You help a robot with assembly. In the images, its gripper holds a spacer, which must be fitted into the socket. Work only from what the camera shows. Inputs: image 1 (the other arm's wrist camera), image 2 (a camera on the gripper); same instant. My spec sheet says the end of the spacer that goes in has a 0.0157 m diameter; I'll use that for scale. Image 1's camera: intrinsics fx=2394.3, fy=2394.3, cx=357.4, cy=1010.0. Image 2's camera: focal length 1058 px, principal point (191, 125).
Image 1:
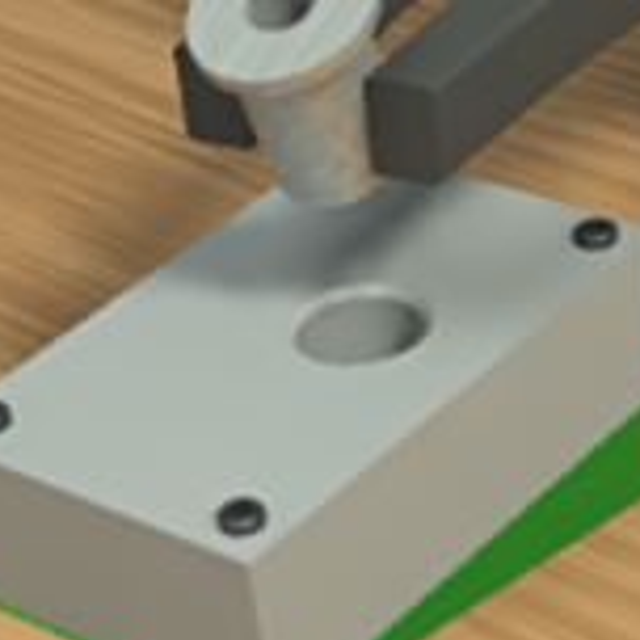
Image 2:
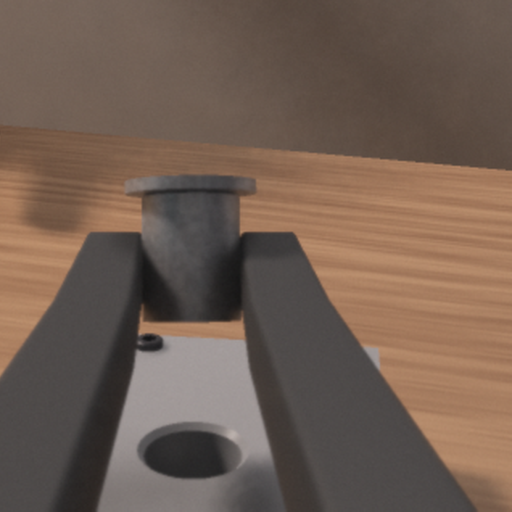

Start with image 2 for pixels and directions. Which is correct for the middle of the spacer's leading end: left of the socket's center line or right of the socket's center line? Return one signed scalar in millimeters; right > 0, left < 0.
-0.1
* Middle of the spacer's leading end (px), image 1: (339, 152)
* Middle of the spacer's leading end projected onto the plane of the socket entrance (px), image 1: (360, 324)
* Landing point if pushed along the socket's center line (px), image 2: (192, 448)
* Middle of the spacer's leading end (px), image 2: (192, 320)
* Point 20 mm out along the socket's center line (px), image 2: (193, 333)
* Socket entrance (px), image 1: (359, 324)
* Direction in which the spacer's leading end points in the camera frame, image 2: [0.01, 0.99, -0.15]
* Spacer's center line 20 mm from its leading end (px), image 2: (190, 194)
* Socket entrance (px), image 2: (193, 449)
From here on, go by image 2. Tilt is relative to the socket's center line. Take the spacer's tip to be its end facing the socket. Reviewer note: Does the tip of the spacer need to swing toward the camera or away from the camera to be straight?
The tip needs to swing 20.9° away from the camera.
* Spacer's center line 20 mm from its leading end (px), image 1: (286, 18)
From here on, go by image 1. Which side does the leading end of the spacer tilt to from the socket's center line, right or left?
Right
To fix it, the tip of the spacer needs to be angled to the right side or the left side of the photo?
It needs to be angled to the left side.
